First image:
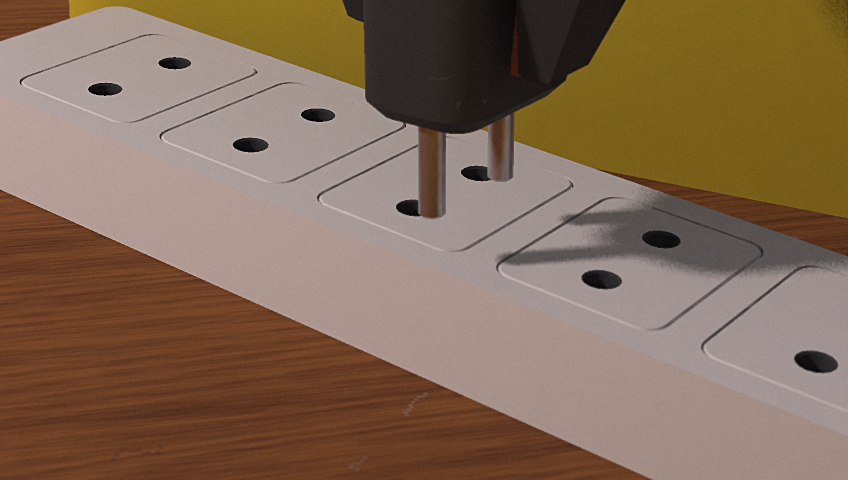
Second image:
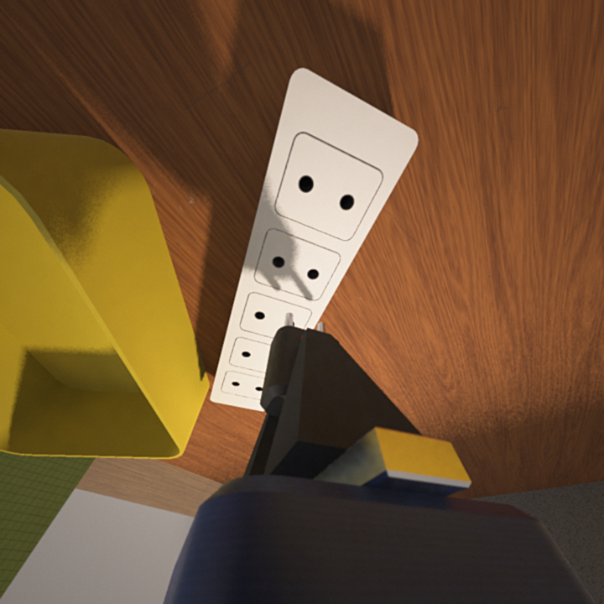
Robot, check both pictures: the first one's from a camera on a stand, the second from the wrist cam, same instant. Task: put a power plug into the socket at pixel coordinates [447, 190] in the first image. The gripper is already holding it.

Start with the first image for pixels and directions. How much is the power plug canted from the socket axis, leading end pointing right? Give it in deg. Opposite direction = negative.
+4
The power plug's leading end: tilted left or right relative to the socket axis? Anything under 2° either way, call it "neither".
Right
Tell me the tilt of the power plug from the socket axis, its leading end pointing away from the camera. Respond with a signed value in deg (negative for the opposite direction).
-3
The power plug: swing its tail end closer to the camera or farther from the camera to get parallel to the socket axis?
Closer
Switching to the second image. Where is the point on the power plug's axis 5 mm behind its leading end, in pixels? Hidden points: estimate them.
[305, 326]
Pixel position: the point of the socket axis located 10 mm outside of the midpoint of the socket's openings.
[273, 331]
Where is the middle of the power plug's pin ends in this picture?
[305, 319]
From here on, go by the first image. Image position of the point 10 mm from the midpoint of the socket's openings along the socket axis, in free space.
[451, 137]
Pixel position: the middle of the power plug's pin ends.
[467, 196]
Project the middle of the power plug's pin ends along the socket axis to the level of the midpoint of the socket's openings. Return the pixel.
[463, 243]
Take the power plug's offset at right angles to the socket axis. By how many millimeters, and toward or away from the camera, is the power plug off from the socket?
20 mm toward the camera.
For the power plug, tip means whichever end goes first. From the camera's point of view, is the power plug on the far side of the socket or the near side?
The near side
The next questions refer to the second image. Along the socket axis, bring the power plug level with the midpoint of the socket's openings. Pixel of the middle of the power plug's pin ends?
[305, 310]
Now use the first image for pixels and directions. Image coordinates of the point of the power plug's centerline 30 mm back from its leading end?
[468, 17]
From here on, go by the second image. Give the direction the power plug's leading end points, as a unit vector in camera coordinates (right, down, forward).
[0.03, -0.64, 0.77]
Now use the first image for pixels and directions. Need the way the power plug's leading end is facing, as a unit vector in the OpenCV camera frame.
[0.01, 0.91, 0.41]
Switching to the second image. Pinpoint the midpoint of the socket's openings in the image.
[274, 320]
